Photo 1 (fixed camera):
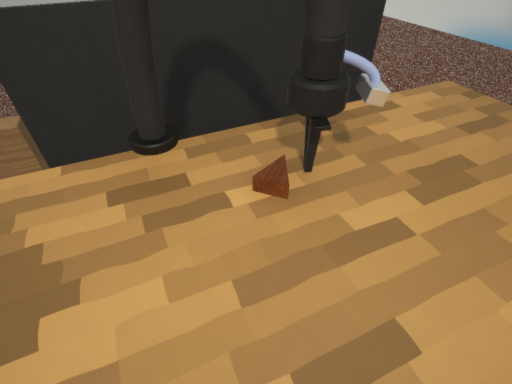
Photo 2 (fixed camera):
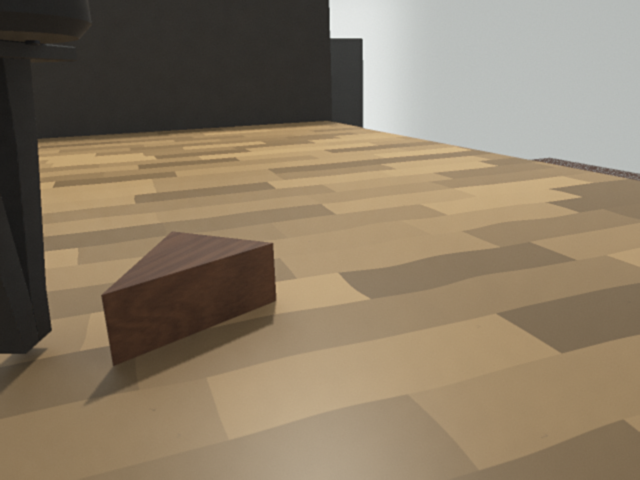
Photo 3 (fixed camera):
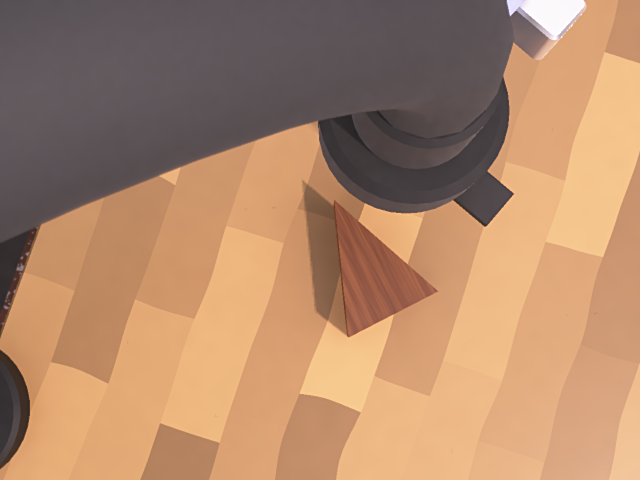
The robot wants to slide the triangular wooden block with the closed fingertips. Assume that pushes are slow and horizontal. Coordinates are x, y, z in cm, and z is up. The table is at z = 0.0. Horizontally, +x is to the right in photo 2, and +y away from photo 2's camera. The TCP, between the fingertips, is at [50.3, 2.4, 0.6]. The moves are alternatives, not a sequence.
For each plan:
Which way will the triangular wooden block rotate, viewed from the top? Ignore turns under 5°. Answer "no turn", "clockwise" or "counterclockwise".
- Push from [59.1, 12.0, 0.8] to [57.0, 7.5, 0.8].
no turn
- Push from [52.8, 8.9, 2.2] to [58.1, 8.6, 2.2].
clockwise
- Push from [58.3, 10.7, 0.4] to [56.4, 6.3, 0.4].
no turn
